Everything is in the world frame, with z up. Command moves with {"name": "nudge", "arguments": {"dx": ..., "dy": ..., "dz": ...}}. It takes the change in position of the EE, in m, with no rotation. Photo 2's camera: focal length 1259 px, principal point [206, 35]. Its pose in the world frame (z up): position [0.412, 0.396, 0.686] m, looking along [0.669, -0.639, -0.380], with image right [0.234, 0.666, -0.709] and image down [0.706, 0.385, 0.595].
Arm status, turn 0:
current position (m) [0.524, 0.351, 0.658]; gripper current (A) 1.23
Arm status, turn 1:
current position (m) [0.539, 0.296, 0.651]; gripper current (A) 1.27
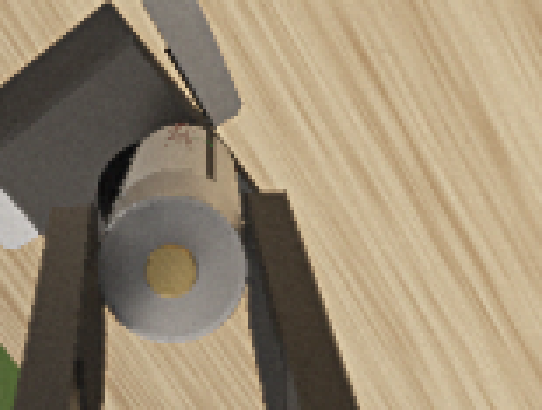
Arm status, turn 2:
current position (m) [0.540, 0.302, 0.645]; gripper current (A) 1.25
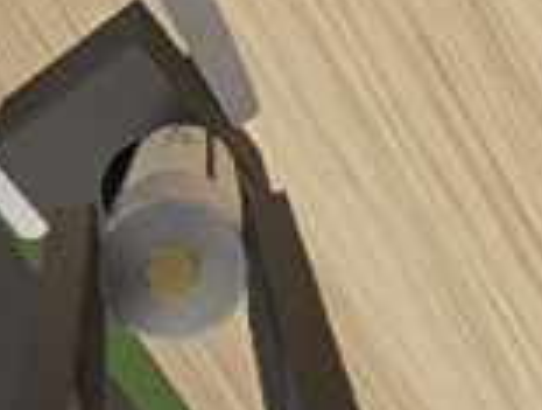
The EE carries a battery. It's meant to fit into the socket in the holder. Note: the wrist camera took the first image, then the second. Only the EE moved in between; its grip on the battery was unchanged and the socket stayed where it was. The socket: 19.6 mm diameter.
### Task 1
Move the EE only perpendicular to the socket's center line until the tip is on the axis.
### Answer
{"name": "nudge", "arguments": {"dx": 0.002, "dy": -0.002, "dz": 0.005}}
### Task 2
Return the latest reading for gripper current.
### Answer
1.25 A
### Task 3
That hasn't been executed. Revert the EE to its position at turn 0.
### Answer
{"name": "nudge", "arguments": {"dx": -0.016, "dy": 0.049, "dz": 0.013}}
